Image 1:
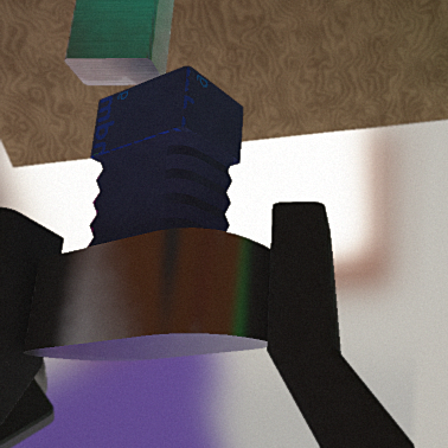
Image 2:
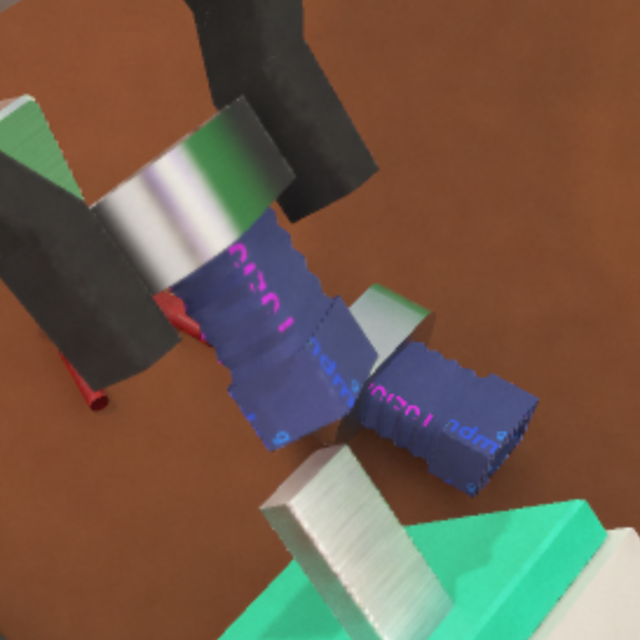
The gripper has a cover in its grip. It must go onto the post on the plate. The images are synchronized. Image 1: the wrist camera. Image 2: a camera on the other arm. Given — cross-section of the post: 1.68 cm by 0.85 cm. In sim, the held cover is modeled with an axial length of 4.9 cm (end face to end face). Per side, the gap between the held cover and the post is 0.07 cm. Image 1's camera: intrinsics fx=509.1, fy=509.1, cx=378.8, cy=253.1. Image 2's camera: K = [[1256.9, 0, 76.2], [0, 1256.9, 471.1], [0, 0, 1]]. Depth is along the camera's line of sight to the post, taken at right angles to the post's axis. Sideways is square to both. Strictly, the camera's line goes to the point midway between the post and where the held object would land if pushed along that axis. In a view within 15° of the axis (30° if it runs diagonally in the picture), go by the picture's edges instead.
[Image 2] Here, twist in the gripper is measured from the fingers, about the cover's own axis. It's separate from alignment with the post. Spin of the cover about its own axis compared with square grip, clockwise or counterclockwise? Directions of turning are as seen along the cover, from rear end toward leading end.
Counterclockwise
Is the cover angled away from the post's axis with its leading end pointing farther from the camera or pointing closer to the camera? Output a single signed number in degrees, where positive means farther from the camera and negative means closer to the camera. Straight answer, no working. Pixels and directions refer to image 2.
0.0
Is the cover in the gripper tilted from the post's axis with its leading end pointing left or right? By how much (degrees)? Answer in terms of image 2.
0.2° left
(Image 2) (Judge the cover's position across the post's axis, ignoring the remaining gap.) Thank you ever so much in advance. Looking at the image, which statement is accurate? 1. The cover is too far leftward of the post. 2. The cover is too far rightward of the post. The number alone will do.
2
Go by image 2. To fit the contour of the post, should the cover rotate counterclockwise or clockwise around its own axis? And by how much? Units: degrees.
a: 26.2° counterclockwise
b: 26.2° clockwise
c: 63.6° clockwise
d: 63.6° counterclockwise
b
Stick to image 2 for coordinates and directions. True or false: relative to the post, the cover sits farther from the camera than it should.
True
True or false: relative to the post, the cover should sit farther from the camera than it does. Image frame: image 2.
False
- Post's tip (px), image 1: (116, 72)
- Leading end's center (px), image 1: (172, 103)
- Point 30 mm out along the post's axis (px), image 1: (96, 209)
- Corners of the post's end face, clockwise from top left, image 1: (62, 58), (149, 57), (166, 84), (85, 85)
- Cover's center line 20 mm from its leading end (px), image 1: (163, 195)
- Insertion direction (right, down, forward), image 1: [-0.03, -0.95, 0.30]
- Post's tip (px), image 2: (302, 475)
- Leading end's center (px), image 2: (325, 403)
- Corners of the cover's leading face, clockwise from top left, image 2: (305, 393), (380, 354), (349, 414), (268, 454)
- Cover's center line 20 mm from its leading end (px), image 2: (260, 305)
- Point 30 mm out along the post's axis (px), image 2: (200, 327)
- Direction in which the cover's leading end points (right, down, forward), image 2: [0.58, 0.80, 0.18]
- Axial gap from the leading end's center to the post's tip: 6.6 mm
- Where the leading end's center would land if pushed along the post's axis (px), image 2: (347, 434)
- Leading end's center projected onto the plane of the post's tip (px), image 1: (175, 75)
